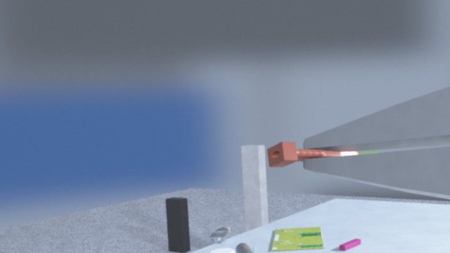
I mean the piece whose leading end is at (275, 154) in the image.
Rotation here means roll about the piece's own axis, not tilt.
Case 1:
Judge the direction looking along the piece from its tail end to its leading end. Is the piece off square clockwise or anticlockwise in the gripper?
clockwise

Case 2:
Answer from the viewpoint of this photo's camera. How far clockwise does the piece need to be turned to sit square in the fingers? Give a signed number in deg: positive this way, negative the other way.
6
